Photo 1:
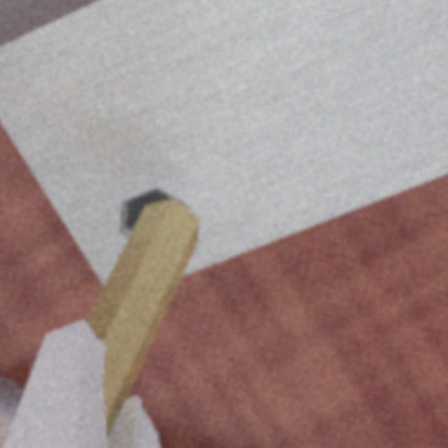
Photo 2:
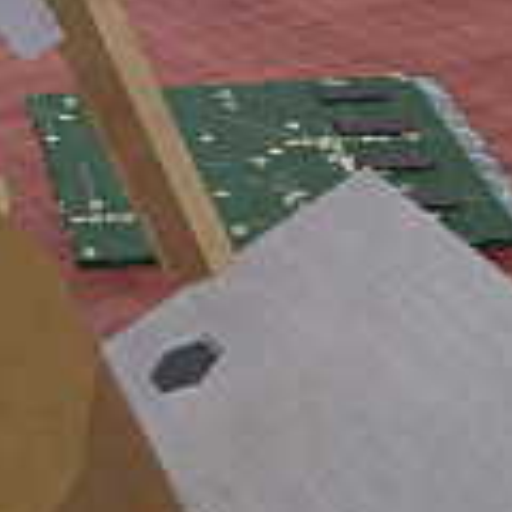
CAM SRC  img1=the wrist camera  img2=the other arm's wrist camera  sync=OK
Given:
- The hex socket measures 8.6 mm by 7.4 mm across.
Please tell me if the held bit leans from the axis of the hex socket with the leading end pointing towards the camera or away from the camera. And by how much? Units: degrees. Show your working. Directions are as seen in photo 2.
If it were straight, the held bit would be seen about 55° from end-on
It's seen about 70° from end-on
Its tail end leans 70 - 55 = 15° away from the camera, so its leading end points towards the camera
Answer: Towards, 15°

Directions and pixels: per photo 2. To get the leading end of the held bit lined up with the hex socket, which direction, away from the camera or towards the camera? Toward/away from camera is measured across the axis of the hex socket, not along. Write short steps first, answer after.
Photo 2: leading end at [203, 271], hex socket at [180, 361]
Photo 1: leading end at [172, 223], hex socket at [154, 220]
Let g be the gap along the axis, d the offset away from photo 2's camera, and s the offset to the right in photo 2
s ≈ 7.2 mm
In photo 2 it looks 7.3 mm out along the axis: 0.8 g + 0.6 d - 0.01 s = 7.3
In photo 1 it looks 2.3 mm across the axis (right is positive): -0.95 d - 0.32 s = 2.3
Solving: g = 12.8 mm, d = -4.8 mm
Answer: Away
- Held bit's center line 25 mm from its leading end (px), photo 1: [113, 343]
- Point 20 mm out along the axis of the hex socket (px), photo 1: [152, 310]
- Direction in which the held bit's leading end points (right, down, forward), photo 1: [0.33, -0.64, 0.69]
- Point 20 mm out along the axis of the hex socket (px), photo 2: [105, 234]
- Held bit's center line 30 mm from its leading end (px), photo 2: [89, 28]
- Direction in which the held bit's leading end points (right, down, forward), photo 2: [0.44, 0.86, 0.25]
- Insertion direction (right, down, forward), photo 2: [0.49, 0.73, 0.48]
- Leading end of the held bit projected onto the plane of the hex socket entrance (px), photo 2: [249, 353]
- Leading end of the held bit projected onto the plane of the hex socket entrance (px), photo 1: [172, 168]
